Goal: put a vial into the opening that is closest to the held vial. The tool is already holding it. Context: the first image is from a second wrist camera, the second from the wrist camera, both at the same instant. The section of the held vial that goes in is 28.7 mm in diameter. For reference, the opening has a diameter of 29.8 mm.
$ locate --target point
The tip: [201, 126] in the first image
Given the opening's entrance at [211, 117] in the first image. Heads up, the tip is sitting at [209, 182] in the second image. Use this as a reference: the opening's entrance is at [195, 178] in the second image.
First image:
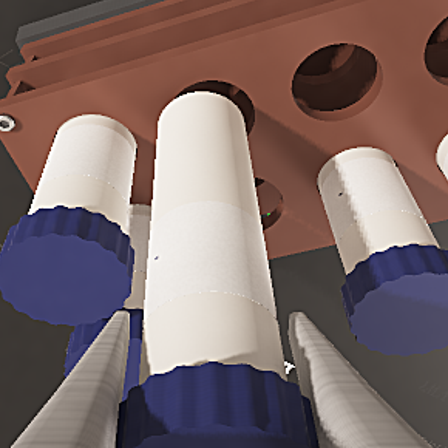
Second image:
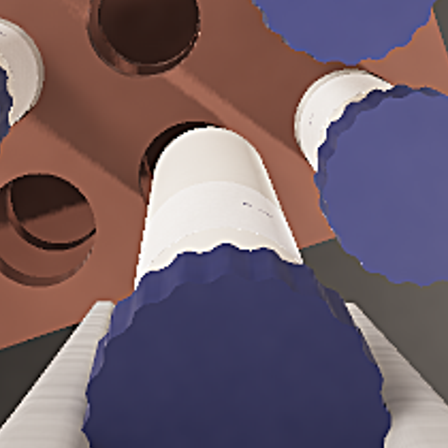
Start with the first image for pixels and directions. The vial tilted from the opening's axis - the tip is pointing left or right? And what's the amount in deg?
0°

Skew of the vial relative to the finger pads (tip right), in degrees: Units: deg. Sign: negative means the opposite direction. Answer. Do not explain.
0

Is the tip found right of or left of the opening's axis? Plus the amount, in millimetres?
Left, 4 mm

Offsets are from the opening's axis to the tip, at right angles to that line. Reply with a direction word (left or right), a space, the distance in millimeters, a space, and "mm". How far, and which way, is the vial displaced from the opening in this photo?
left 4 mm
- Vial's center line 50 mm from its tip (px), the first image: [206, 242]
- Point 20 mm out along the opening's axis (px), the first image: [214, 154]
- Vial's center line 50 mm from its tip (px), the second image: [217, 257]
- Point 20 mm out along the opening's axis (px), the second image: [196, 201]
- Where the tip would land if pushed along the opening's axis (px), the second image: [209, 177]
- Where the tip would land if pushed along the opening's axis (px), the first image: [200, 118]

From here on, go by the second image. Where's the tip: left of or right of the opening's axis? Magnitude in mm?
Right, 4 mm
